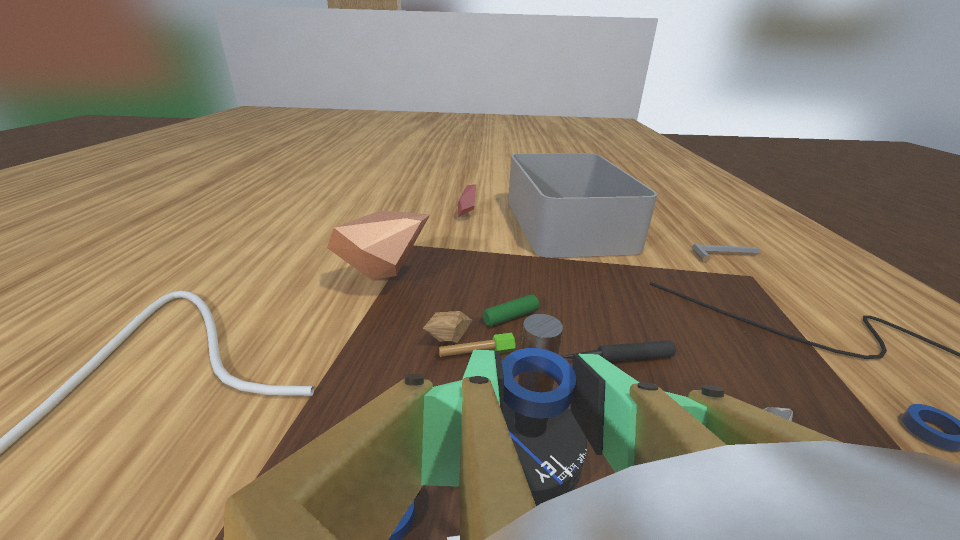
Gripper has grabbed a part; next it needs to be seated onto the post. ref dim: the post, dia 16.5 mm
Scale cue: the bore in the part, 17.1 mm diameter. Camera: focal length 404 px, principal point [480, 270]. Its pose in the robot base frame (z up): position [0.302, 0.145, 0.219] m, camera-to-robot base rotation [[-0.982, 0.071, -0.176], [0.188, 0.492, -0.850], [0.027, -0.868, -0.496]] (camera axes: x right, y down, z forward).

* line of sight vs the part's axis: 45°
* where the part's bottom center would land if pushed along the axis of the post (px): [535, 389]
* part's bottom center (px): [535, 388]
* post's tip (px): [543, 325]
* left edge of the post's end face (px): [523, 322]
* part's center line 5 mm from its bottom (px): [536, 378]
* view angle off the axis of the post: 53°
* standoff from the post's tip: 0 mm
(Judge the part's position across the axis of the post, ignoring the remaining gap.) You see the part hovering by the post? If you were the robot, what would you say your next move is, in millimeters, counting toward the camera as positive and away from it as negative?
-37 mm
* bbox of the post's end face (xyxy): [523, 313, 562, 337]
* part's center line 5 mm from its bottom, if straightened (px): [536, 378]
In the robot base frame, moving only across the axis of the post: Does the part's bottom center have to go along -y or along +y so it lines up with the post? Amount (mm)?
34 mm -y
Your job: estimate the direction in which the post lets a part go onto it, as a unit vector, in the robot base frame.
[0.00, 0.00, -1.00]
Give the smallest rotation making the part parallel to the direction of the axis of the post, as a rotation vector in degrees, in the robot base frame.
[0, 0, 0]
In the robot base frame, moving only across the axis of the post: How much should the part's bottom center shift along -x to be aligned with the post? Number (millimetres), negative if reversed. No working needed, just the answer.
14
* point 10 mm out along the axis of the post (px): [545, 305]
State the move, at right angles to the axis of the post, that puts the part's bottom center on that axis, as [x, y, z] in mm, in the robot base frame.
[-14.3, -34.2, 0.0]
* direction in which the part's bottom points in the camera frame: [-0.03, 0.87, 0.50]
